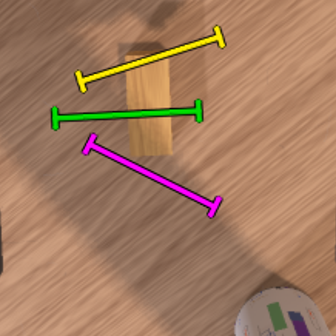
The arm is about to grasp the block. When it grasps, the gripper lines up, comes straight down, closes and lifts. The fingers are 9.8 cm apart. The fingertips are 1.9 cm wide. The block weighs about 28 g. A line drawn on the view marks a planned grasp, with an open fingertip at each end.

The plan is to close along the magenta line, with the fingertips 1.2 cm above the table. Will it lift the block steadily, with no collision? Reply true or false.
false
